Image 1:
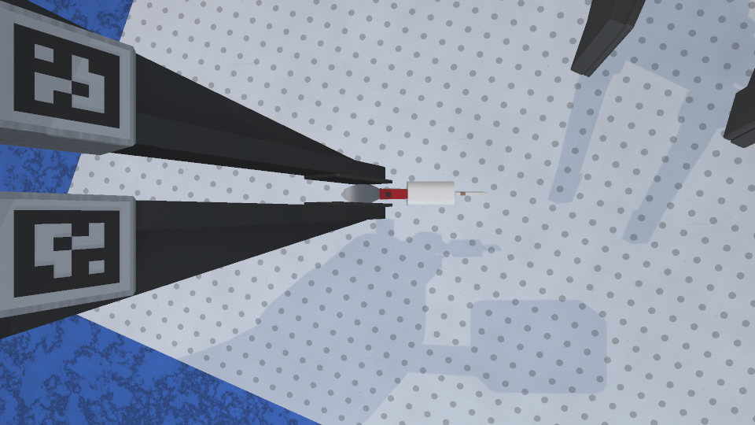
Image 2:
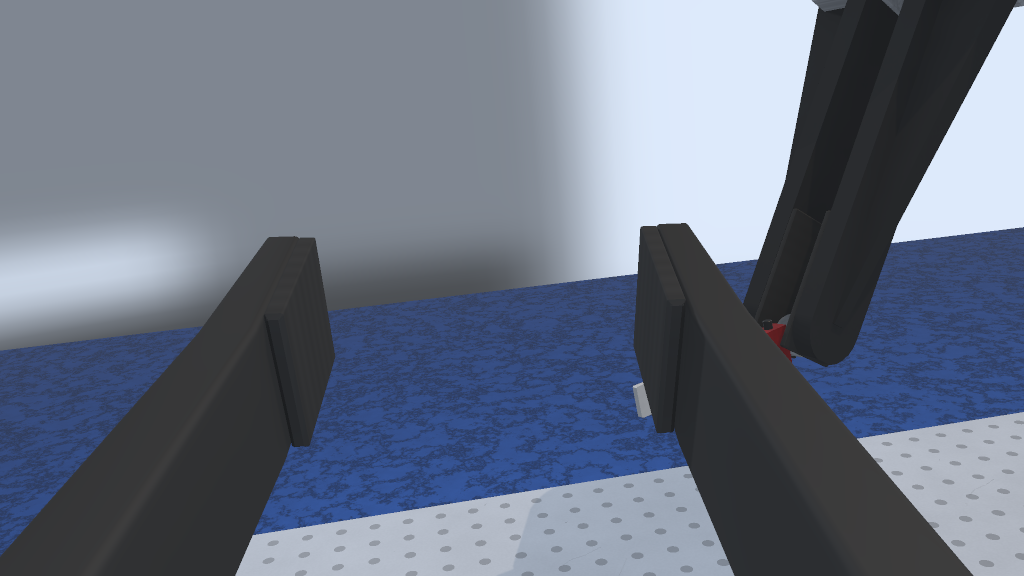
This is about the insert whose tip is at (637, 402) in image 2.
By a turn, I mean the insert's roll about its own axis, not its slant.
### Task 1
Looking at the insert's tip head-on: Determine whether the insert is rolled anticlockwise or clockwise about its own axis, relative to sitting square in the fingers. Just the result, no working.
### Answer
anticlockwise
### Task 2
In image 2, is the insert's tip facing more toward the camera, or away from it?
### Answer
toward
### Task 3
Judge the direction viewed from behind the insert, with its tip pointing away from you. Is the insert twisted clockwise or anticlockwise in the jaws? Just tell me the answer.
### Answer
clockwise
